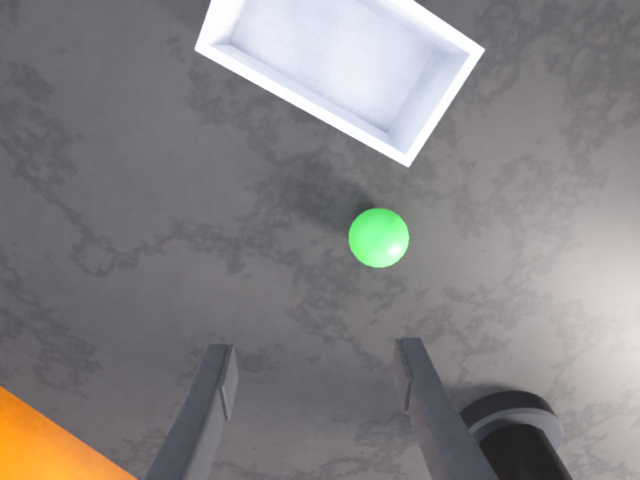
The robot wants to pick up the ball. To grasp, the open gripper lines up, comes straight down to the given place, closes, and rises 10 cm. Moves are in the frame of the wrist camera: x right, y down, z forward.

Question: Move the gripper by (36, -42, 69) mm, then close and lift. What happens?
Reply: It's held firmly, and lifts cleanly.

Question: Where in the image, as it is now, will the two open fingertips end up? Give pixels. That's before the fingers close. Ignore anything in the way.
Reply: (320, 254) and (430, 251)
